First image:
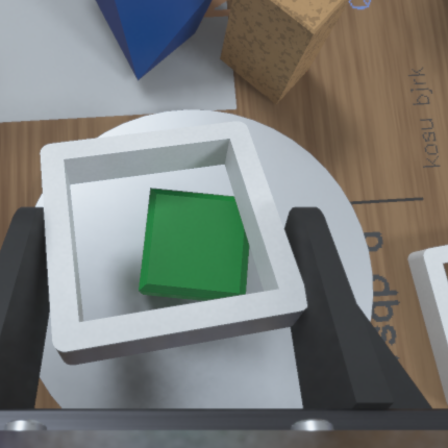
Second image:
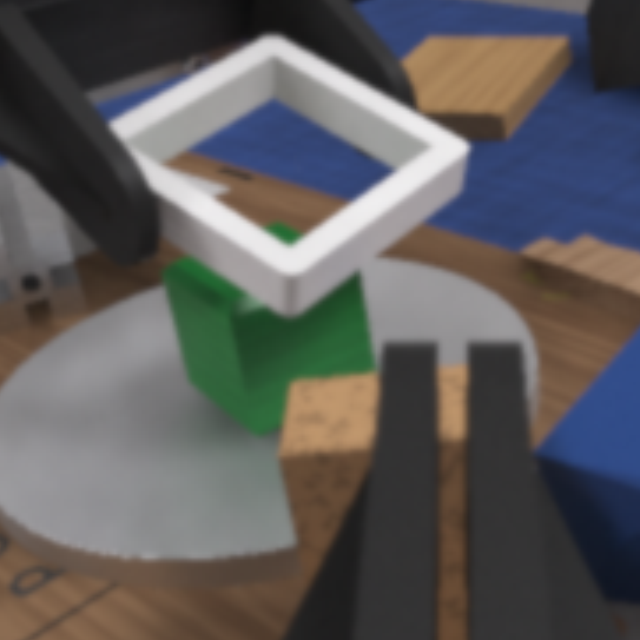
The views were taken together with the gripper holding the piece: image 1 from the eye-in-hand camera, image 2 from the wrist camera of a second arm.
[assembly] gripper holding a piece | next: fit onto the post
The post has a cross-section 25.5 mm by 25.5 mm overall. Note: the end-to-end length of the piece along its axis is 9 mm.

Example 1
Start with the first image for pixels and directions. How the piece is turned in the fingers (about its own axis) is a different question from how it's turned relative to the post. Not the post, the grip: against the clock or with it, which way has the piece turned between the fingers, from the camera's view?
against
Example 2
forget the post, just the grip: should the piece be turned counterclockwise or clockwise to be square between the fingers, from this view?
clockwise
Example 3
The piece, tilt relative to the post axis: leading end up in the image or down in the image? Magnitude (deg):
21 deg down
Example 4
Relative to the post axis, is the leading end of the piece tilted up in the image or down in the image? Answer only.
down
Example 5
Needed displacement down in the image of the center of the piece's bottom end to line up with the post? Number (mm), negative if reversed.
-1.3
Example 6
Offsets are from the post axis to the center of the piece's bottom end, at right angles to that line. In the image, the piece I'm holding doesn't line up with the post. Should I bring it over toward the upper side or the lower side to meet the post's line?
upper
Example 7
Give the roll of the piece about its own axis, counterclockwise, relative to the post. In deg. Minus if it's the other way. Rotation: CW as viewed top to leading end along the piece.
16
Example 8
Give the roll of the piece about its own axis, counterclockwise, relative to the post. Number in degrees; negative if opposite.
16
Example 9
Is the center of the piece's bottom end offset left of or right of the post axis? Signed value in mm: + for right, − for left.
-8.2
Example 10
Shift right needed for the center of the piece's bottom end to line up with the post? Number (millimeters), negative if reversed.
8.2
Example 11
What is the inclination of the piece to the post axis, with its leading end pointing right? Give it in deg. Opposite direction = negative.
-1
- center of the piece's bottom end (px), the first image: [162, 241]
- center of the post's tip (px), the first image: [197, 242]
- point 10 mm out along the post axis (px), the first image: [200, 236]
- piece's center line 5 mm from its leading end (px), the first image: [163, 230]
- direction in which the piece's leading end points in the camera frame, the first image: [-0.03, 0.51, 0.86]
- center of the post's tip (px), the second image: [256, 259]
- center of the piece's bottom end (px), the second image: [279, 187]
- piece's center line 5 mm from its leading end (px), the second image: [280, 164]
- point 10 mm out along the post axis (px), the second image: [246, 205]
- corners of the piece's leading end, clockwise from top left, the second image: [83, 185], [271, 76], [466, 188], [290, 322]
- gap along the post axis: 10.1 mm
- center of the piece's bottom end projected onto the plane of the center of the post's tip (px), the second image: [290, 240]
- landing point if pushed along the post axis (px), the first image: [162, 248]
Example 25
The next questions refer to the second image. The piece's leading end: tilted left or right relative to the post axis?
left
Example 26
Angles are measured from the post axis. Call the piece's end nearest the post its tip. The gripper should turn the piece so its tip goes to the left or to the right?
So the tip goes to the right.
